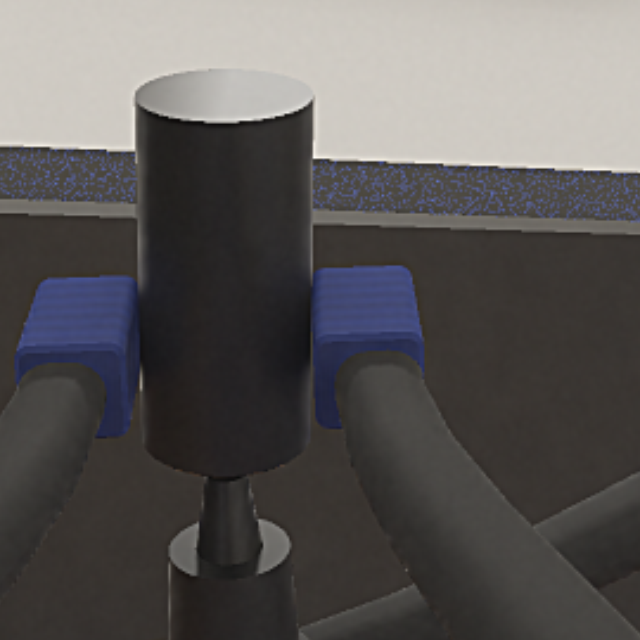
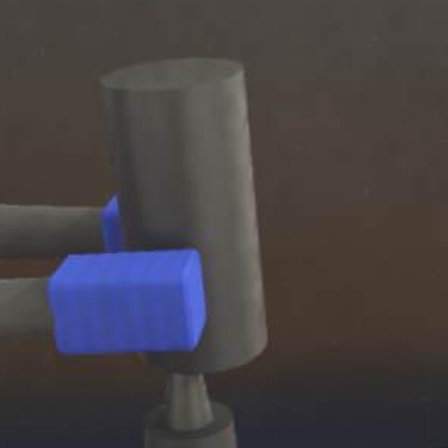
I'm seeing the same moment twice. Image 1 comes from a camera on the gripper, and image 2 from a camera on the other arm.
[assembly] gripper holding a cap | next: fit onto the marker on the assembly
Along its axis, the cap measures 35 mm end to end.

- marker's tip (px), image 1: [226, 472]
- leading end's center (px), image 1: [226, 435]
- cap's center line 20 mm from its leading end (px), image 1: [225, 246]
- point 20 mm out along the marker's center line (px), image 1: [216, 279]
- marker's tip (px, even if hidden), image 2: [184, 364]
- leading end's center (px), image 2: [203, 346]
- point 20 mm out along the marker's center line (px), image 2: [172, 216]
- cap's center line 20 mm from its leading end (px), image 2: [186, 198]
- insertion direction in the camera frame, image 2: [0.04, 0.92, 0.40]
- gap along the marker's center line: 2.5 mm
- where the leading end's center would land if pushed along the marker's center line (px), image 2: [204, 364]
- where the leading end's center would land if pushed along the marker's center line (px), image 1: [227, 459]
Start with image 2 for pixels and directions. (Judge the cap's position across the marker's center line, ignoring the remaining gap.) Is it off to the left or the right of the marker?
right
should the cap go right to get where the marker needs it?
no
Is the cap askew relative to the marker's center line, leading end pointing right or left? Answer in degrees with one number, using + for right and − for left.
2.3
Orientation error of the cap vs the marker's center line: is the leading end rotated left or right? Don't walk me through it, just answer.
right
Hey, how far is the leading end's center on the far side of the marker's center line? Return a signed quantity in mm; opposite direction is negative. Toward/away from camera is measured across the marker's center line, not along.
-0.5
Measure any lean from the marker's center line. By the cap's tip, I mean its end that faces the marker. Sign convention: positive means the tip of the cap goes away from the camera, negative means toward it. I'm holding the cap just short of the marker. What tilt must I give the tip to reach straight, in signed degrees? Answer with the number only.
-1.8
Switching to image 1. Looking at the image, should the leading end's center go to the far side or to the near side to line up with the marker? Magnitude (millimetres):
2.7 mm to the near side
